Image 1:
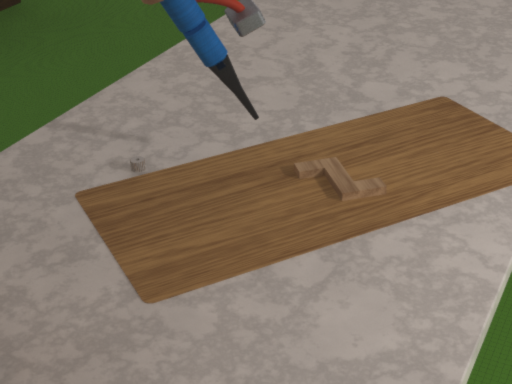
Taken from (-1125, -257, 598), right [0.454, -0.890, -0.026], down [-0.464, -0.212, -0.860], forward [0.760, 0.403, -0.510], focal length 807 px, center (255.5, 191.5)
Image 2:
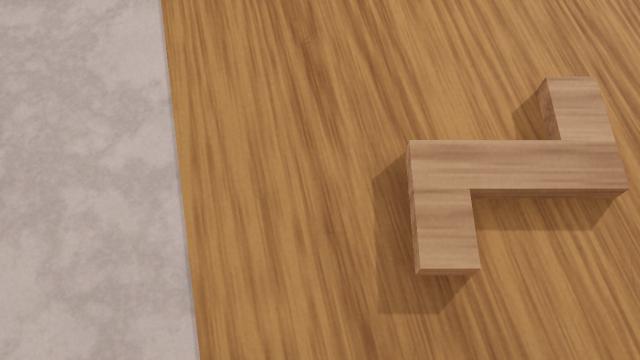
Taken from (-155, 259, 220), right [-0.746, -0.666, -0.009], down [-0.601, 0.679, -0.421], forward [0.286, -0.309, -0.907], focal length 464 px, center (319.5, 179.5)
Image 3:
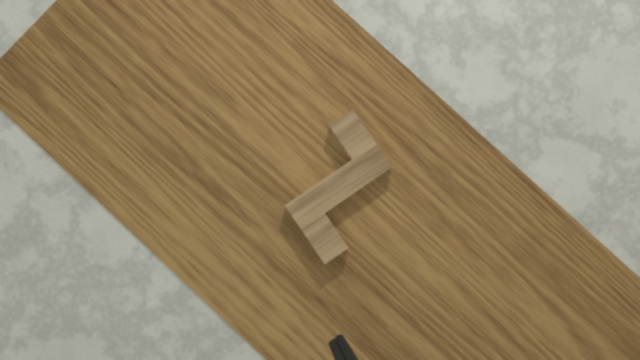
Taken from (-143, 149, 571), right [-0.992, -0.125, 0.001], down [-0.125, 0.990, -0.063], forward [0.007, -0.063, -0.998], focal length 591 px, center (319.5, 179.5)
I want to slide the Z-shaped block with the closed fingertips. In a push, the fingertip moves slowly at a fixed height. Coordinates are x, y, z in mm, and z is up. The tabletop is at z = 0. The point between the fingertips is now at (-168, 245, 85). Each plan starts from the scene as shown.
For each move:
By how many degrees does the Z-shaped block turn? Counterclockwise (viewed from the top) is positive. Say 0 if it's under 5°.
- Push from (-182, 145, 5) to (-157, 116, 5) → 0
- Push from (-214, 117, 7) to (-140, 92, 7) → 40
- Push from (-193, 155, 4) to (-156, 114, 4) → 0
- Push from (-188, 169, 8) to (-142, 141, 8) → -10
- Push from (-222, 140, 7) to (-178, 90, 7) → 17
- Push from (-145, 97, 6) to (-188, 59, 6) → -15
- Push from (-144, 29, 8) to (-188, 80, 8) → -25
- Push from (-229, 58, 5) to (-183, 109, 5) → -9
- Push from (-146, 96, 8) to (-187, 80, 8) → -18
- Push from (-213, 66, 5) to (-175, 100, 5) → 0
